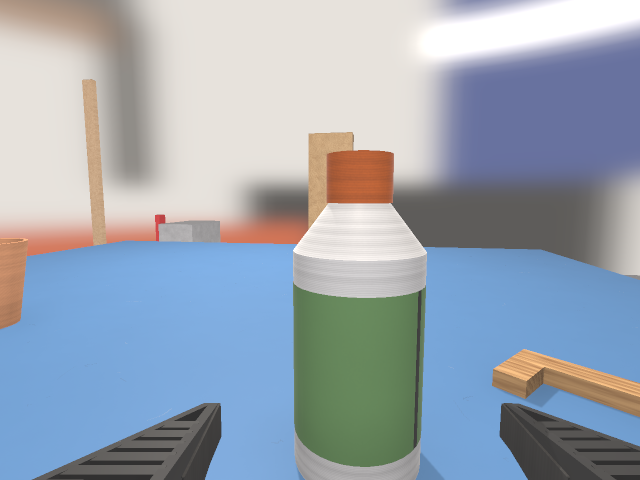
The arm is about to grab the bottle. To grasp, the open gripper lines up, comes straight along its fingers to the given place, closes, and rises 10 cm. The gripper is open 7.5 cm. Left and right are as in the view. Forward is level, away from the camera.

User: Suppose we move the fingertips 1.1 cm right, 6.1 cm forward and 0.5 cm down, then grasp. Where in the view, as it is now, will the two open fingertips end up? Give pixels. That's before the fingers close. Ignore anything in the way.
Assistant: [284, 346] and [454, 346]

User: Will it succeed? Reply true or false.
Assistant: true
